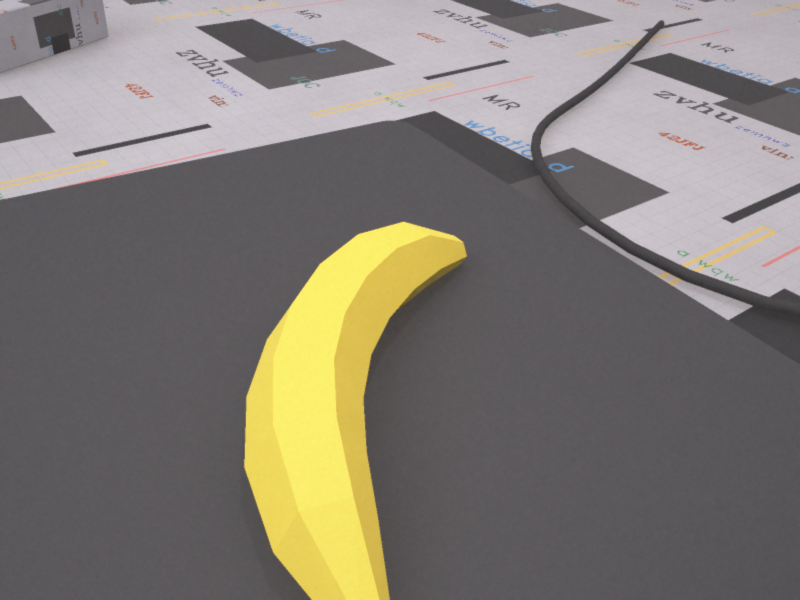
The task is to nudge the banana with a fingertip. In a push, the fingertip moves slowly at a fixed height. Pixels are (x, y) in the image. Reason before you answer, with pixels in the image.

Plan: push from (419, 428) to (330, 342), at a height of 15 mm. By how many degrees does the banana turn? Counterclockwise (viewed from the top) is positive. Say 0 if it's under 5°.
Center of mass: (344, 353)
Looking along the push, its line passes 2 mm left of the center of mass.
The fingertip meets that side 49° from head-on, so it slides along it, and the force ends up left of the center of mass.
That turns it clockwise.
Answer: -15
